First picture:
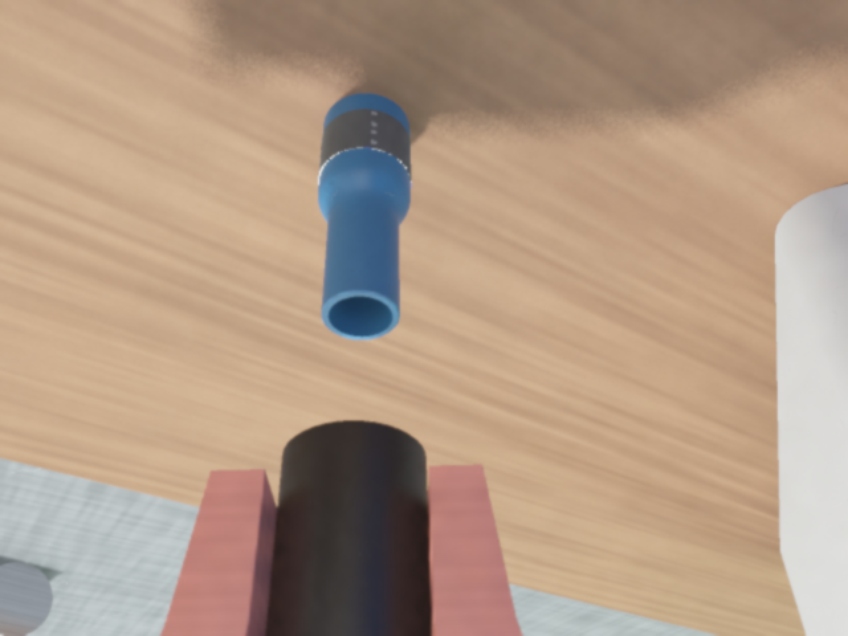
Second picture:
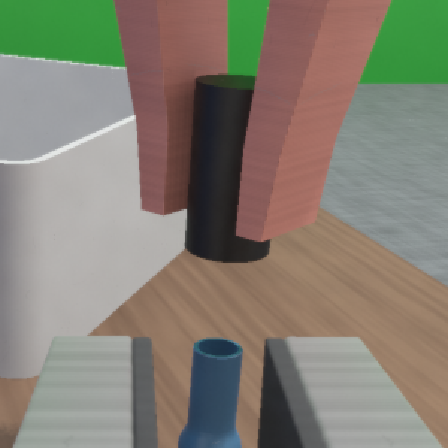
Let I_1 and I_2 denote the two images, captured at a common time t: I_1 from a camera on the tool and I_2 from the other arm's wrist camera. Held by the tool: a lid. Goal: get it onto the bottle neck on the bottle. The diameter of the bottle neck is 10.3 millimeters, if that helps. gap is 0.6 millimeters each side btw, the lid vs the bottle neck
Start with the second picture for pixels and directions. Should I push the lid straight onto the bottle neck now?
Yes. It's lined up and straight, so push it straight on.
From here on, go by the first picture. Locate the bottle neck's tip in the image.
(360, 317)
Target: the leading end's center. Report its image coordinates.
(354, 456)
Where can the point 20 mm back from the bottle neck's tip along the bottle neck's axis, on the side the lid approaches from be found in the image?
(356, 452)
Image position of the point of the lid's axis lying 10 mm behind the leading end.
(352, 539)
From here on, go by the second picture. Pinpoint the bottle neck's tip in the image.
(218, 347)
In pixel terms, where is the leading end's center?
(226, 249)
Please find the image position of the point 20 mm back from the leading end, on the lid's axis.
(235, 144)
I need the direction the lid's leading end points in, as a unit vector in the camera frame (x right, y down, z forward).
[-0.05, 0.88, 0.46]
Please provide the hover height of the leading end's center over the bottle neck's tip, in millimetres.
20.7
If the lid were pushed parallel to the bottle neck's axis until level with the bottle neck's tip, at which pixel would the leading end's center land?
(218, 348)
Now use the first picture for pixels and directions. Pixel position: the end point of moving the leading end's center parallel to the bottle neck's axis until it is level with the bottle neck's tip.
(359, 316)
